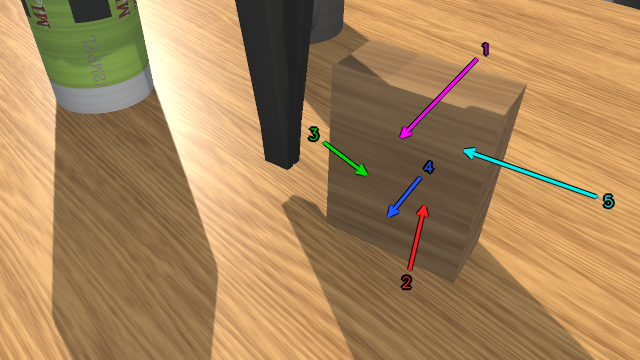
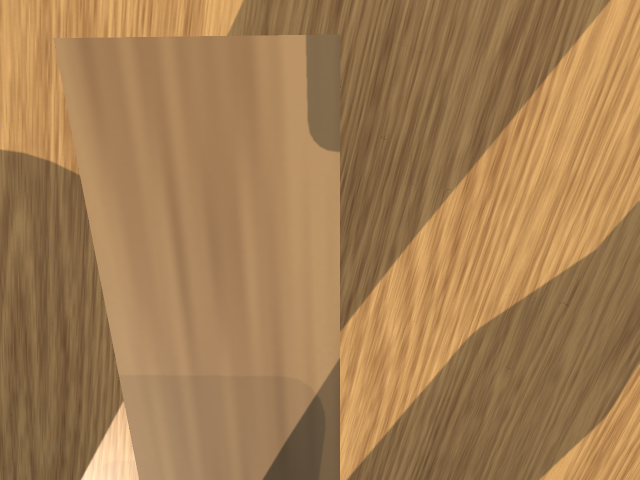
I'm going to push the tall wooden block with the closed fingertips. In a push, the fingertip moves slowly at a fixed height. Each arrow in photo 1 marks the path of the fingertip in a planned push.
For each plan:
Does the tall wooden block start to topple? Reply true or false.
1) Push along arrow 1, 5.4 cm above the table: true
